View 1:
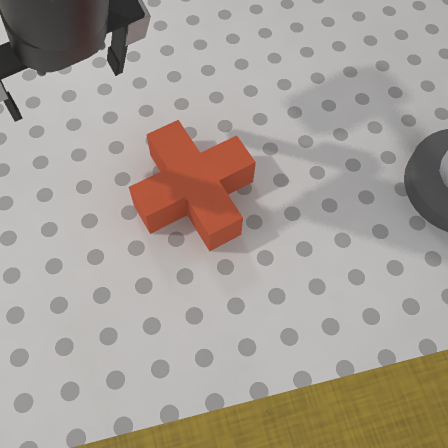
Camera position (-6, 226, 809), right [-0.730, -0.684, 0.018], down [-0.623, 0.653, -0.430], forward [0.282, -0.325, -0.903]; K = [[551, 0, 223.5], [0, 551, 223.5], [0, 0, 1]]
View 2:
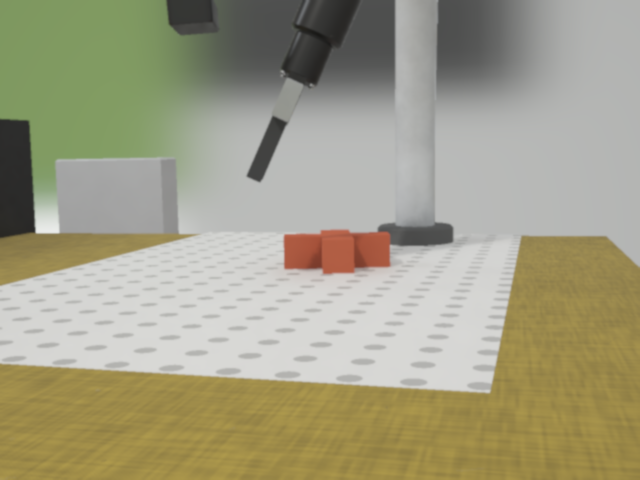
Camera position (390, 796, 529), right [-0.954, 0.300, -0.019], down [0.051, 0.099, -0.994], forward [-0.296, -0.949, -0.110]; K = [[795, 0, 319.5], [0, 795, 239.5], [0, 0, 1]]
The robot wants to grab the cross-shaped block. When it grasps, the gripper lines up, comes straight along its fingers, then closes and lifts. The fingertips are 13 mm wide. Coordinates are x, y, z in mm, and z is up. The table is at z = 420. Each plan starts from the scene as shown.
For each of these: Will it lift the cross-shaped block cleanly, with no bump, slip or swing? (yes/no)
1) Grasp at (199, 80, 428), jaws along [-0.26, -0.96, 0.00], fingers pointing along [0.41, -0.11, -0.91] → yes
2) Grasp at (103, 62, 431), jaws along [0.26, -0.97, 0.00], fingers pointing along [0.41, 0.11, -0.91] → no
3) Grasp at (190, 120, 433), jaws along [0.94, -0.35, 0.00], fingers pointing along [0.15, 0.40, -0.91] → no
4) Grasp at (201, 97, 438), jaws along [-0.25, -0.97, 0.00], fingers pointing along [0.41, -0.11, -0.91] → no
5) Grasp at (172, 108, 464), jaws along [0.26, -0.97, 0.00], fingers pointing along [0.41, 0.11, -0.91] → no
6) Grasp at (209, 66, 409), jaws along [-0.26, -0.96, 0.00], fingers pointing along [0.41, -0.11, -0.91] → no
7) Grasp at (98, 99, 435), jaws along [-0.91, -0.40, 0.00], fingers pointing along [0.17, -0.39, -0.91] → no
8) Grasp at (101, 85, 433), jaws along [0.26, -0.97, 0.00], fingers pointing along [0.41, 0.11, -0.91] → no
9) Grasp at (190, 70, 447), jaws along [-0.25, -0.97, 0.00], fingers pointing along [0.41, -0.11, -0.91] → yes
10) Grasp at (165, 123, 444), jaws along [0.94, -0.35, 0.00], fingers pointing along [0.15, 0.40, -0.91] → yes
